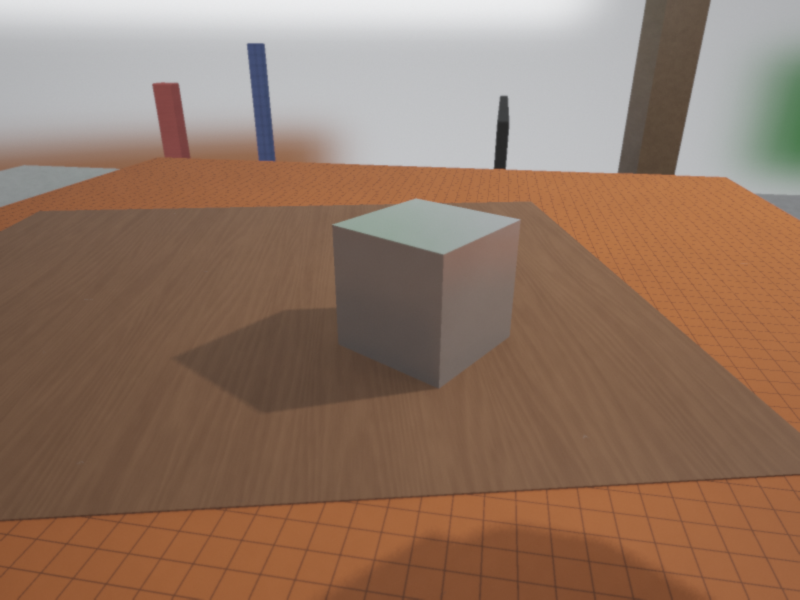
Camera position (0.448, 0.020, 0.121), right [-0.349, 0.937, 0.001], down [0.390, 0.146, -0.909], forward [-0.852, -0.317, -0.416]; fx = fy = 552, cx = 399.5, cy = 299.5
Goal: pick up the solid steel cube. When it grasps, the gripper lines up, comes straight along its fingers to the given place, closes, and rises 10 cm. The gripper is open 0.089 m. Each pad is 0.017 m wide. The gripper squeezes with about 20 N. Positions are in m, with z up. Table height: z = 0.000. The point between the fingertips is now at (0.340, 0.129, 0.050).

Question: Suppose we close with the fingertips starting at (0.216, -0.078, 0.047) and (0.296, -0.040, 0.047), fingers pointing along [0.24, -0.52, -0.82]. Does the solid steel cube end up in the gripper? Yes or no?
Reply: No
